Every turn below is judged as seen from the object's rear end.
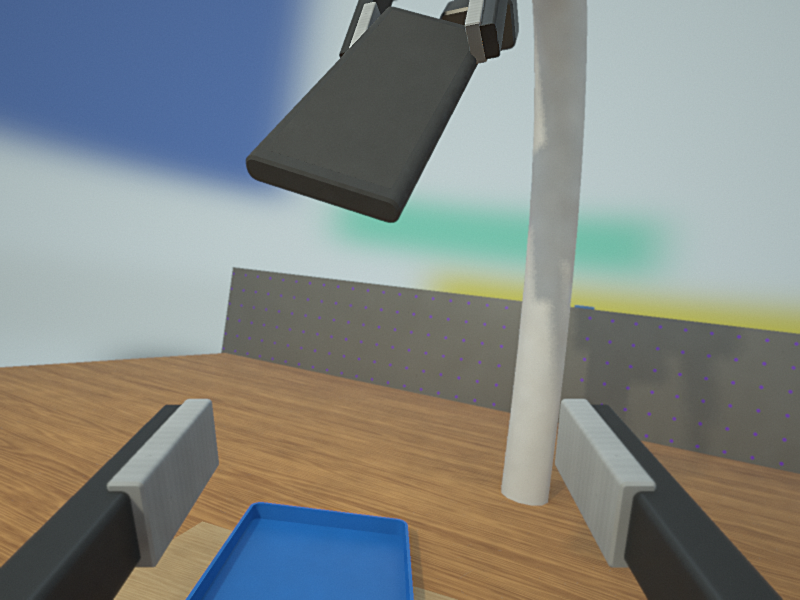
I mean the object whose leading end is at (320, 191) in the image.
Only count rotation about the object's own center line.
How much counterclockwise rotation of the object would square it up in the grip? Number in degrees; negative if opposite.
-23
